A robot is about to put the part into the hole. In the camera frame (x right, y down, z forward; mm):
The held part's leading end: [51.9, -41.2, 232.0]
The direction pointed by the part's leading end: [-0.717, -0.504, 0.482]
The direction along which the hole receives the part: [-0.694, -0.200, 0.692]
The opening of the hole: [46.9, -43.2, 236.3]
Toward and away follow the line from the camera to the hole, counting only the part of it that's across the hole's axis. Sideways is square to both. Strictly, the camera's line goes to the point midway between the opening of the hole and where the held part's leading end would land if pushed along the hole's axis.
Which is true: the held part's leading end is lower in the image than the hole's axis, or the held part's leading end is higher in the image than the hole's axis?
lower

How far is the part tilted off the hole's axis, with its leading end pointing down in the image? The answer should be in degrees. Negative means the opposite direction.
-20

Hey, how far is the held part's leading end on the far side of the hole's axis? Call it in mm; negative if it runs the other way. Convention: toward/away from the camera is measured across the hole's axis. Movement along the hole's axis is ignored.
0.4

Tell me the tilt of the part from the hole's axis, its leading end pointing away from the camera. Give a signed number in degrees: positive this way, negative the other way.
-9
